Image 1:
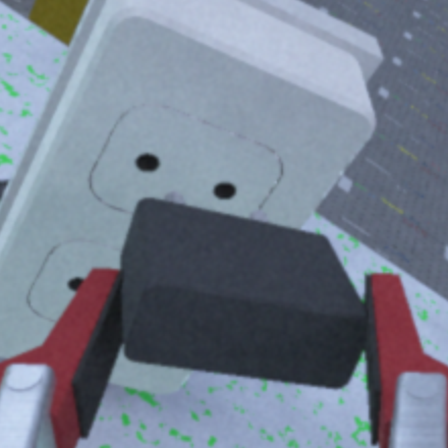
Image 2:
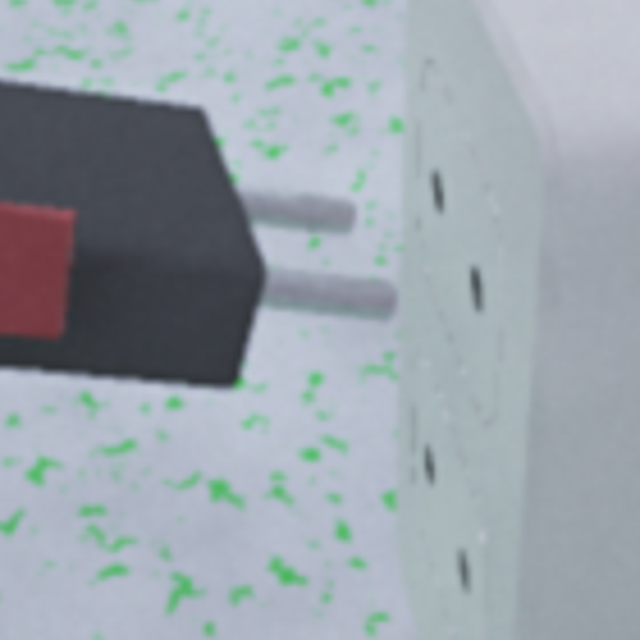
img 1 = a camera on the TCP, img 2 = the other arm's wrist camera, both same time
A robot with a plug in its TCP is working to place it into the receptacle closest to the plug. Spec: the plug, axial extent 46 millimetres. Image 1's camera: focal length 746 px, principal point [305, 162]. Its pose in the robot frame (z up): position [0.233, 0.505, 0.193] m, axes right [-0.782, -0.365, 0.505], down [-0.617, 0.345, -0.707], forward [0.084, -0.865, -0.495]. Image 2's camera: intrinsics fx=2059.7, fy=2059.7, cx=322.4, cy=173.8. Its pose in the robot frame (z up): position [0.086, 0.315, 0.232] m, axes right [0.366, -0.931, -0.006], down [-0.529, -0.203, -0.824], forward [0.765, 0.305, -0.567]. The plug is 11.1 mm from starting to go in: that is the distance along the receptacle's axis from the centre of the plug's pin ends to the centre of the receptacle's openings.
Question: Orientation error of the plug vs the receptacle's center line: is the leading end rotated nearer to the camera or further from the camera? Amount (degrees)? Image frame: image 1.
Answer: Further, 14°
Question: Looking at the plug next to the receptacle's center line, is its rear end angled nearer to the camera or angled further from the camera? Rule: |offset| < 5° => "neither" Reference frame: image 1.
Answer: Nearer
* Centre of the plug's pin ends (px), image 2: [371, 258]
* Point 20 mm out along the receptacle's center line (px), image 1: [185, 239]
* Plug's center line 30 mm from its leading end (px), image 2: [102, 227]
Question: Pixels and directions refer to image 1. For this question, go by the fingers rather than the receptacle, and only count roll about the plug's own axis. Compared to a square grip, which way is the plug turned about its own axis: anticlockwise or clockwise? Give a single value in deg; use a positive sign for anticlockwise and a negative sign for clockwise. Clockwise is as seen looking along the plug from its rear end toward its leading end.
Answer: -20
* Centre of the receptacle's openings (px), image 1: [187, 177]
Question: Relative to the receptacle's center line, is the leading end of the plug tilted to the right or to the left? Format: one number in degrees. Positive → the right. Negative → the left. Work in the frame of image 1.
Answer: -7
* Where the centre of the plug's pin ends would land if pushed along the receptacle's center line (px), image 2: [469, 246]
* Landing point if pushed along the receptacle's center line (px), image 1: [215, 176]
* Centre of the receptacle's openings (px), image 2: [456, 238]
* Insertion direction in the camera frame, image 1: [-0.10, -0.62, 0.78]
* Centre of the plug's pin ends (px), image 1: [216, 208]
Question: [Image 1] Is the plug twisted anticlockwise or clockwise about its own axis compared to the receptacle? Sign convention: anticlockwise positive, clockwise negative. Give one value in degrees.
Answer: 7
